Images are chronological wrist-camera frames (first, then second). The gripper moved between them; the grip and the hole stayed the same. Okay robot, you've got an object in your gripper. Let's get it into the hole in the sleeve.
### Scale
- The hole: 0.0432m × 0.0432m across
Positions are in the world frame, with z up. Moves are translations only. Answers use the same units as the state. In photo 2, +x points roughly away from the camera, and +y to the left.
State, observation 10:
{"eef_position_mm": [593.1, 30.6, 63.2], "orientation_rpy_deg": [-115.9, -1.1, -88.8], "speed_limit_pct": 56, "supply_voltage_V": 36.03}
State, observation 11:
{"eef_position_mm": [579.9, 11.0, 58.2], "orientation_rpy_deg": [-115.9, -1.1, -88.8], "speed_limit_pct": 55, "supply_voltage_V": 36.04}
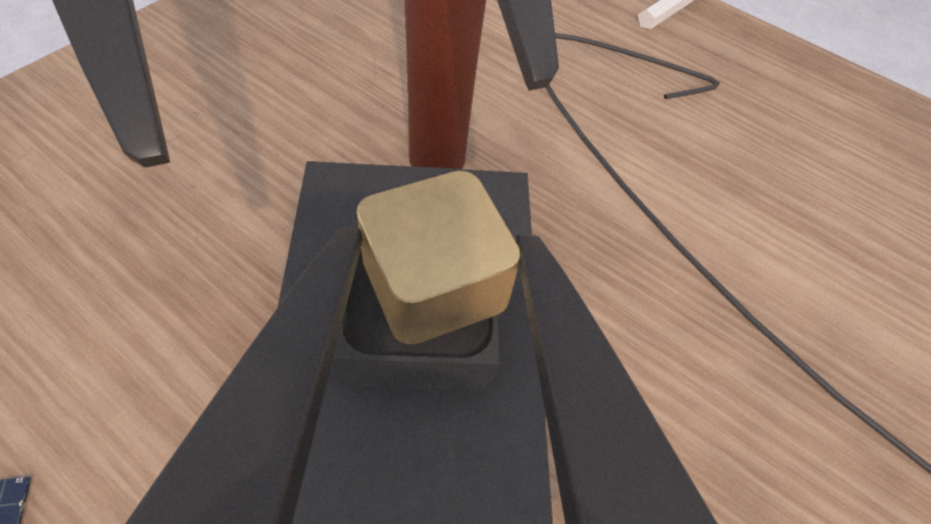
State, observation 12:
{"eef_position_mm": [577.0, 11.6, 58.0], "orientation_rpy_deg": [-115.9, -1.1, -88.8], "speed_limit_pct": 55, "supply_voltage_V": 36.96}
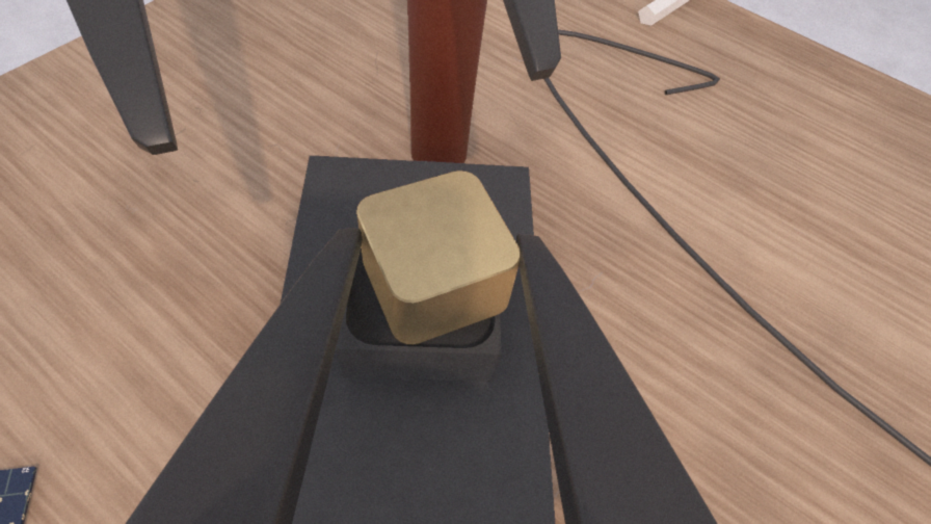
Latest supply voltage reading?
36.96 V
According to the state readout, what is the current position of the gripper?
[577.0, 11.6, 58.0]
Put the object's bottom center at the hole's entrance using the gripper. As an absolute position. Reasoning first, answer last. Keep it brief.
Now at [577.0, 11.6, 58.0]
Move by [-0.5, 3.6, -1.1]
x: 577.0 - 0.5 = 576.5
y: 11.6 + 3.6 = 15.2
z: 58.0 - 1.1 = 56.9
So: [576.5, 15.2, 56.9]
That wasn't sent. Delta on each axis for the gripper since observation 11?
[-2.9, 0.6, -0.2]
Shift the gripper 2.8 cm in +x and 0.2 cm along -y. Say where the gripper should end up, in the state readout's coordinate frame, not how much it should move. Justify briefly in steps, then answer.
Now at [577.0, 11.6, 58.0]
Move by [28.0, -2.0, 0.0]
x: 577.0 + 28.0 = 605.0
y: 11.6 - 2.0 = 9.6
z: 58.0 + 0.0 = 58.0
So: [605.0, 9.6, 58.0]
